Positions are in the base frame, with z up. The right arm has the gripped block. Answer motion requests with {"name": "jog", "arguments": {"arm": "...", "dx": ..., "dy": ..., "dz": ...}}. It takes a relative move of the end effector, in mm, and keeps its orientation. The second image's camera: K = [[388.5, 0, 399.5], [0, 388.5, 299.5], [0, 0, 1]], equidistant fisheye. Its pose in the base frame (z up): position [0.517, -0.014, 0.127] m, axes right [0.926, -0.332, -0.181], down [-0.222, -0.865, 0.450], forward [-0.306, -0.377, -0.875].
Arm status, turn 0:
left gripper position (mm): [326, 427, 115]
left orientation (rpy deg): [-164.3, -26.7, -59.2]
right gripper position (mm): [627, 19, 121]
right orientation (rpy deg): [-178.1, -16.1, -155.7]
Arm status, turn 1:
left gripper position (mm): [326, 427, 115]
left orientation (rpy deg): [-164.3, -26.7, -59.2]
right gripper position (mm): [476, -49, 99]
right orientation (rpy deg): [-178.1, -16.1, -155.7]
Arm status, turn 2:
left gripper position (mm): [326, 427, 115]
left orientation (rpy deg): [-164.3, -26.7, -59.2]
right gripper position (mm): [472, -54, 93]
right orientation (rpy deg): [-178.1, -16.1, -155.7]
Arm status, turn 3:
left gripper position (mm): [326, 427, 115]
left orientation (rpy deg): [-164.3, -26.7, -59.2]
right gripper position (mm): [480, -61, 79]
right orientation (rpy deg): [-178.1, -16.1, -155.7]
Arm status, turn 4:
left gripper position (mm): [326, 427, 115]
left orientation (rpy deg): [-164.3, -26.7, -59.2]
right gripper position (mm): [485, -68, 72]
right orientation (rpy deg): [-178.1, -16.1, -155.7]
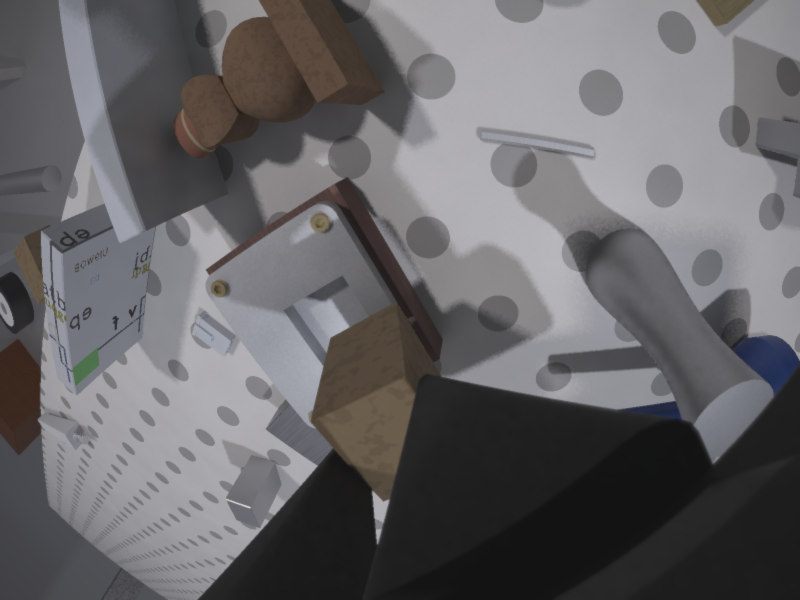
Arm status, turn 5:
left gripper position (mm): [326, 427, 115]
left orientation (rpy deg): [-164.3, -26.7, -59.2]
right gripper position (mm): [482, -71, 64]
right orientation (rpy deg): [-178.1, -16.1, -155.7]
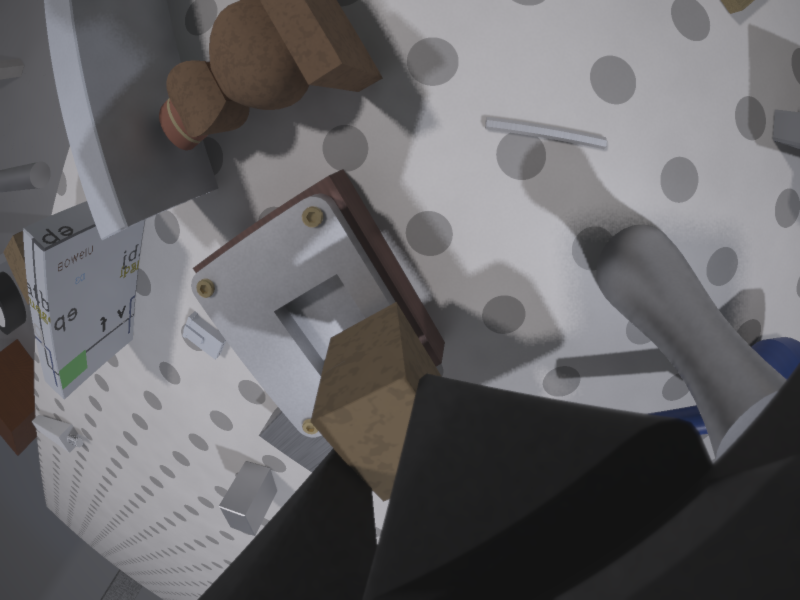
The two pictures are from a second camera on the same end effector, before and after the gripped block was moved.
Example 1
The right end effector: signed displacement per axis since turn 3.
[2, -10, -15]
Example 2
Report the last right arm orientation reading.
[-178.1, -16.1, -155.7]
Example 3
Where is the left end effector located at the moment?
[326, 427, 115]
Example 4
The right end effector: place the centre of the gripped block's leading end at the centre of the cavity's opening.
{"name": "jog", "arguments": {"arm": "right", "dx": -15, "dy": 12, "dz": -1}}
